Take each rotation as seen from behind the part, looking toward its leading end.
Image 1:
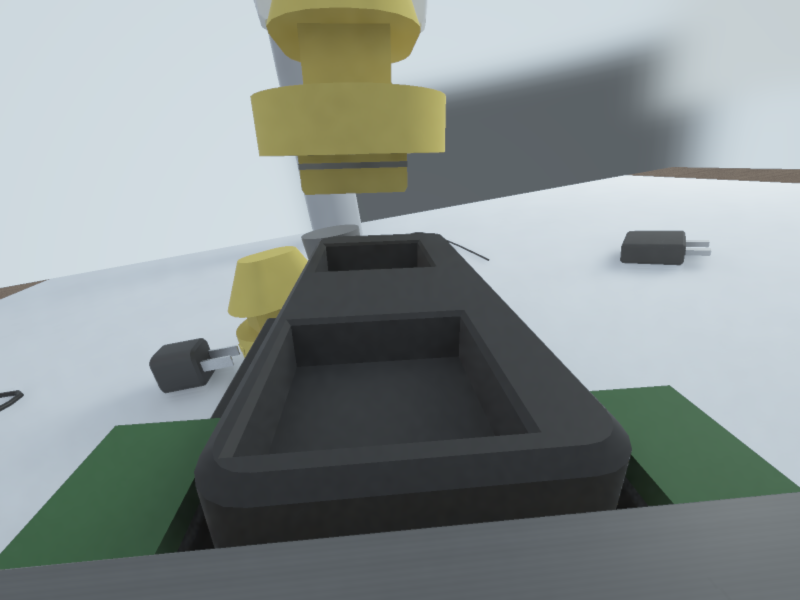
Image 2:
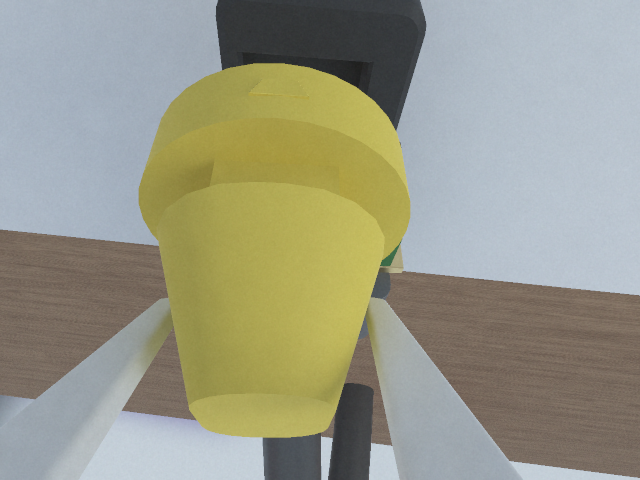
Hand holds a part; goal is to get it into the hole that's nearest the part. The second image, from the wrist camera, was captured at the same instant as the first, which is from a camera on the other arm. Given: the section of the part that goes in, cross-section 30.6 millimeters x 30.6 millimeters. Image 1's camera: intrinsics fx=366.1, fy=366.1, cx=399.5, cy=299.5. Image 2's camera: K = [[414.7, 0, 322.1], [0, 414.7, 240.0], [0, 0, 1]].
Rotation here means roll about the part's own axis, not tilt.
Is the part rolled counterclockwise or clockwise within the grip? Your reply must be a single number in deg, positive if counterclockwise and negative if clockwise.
-4

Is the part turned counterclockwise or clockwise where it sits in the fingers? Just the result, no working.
Clockwise
